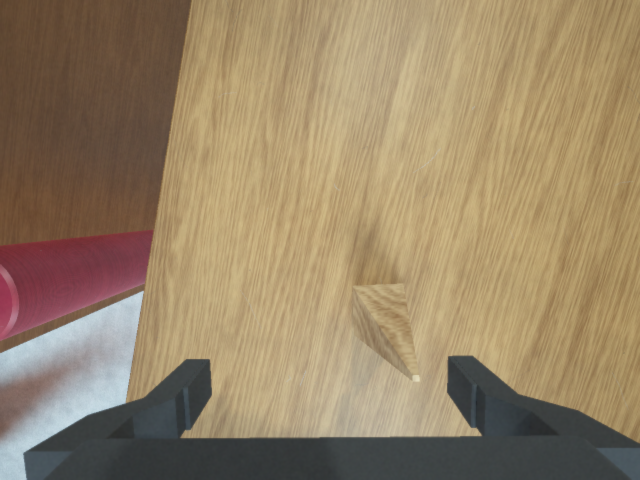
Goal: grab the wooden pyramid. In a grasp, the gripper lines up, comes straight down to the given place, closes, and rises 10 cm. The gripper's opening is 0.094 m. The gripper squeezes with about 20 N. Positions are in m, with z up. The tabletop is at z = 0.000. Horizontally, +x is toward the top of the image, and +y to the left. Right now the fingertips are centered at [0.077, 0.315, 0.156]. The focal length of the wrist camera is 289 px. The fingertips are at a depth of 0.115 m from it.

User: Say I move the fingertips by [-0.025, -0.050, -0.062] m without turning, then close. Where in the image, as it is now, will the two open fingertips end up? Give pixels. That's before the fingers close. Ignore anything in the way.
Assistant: [331, 359] and [484, 357]

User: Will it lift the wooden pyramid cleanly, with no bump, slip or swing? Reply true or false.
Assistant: true
